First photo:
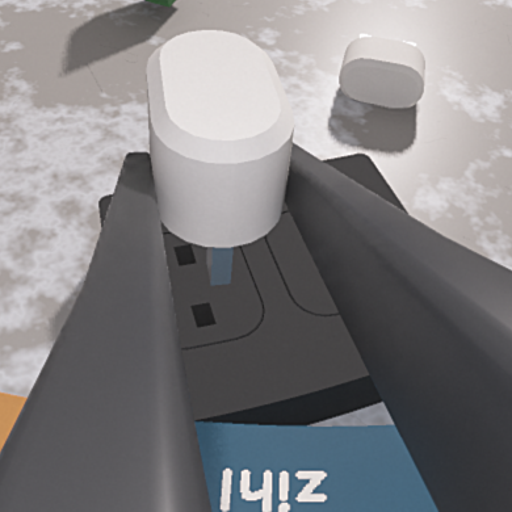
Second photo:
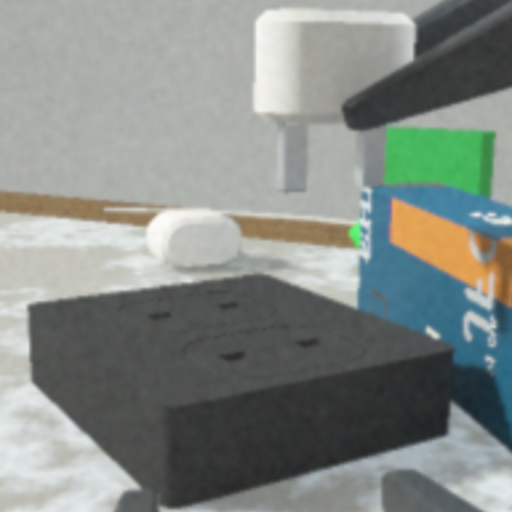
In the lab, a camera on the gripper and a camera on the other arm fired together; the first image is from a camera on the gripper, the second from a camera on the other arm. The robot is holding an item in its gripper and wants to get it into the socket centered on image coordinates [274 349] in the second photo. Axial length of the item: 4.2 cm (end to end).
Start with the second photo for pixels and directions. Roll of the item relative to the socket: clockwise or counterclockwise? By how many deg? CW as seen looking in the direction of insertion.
7 deg clockwise
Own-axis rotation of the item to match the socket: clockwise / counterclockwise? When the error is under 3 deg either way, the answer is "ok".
counterclockwise
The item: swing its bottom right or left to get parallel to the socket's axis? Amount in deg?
0 deg
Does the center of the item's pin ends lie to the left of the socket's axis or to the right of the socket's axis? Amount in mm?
13.2 mm right
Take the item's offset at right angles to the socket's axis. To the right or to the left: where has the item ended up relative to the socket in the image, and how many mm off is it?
To the right, 13.2 mm
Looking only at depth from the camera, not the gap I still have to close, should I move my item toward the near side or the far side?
Toward the near side.
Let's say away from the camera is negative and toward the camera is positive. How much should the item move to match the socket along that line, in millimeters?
+8.8 mm
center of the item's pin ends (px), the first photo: [210, 235]
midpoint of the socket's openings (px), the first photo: [193, 283]
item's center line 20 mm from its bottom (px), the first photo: [213, 169]
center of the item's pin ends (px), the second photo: [331, 189]
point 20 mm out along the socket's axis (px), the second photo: [275, 271]
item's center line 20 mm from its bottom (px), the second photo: [333, 107]
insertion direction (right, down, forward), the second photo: [-0.01, 0.97, 0.23]
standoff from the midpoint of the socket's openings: 39.0 mm
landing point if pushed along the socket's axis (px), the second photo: [327, 340]
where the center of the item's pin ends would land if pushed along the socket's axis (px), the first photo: [207, 329]
